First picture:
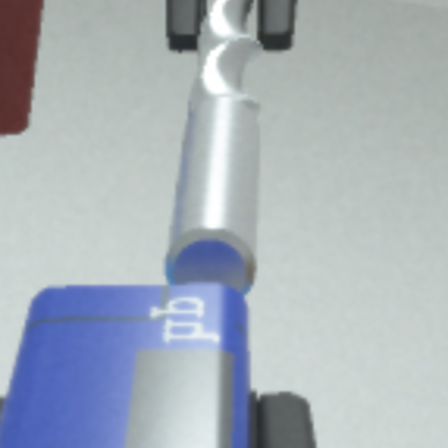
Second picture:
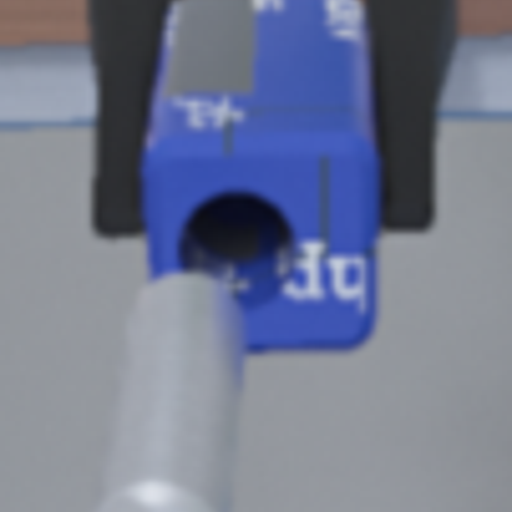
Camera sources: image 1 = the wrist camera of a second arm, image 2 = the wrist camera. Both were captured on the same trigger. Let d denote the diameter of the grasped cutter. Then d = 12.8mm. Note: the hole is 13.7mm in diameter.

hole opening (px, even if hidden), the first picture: (166, 367)
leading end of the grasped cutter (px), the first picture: (209, 273)
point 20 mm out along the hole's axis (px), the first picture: (173, 291)
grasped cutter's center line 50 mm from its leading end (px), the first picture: (222, 138)
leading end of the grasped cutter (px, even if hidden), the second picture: (187, 329)
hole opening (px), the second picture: (237, 251)
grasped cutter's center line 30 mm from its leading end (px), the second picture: (170, 448)
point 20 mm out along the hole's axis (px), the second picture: (233, 315)
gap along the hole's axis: 24.7 mm
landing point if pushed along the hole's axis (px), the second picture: (195, 249)
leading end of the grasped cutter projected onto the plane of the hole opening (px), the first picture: (205, 364)

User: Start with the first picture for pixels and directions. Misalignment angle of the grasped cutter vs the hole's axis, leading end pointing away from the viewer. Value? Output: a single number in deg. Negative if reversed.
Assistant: -1

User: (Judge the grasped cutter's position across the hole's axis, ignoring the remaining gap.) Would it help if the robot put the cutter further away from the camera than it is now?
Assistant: Yes
